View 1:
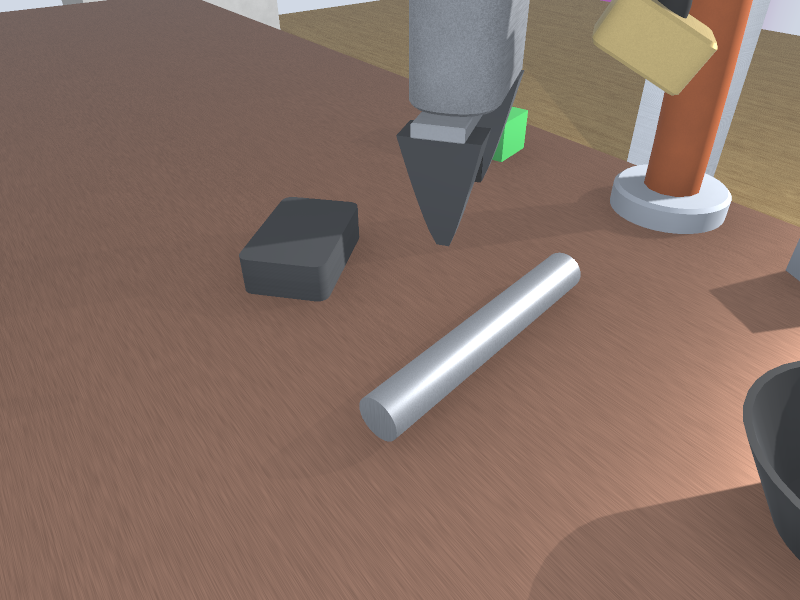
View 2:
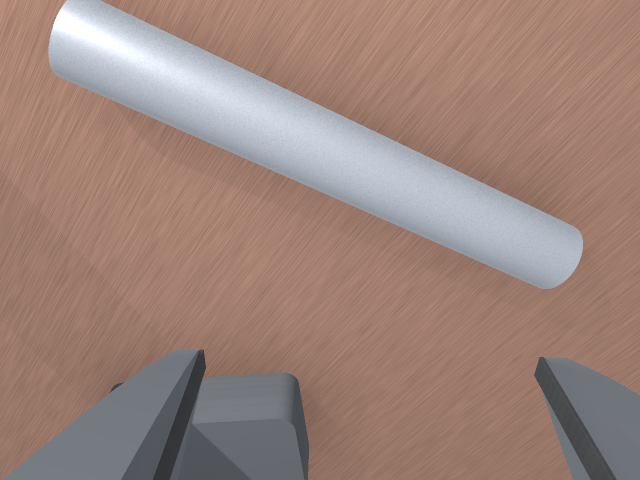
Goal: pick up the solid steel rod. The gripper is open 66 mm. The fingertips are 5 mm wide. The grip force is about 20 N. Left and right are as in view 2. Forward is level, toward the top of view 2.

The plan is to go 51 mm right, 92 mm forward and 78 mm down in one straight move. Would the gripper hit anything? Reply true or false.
false
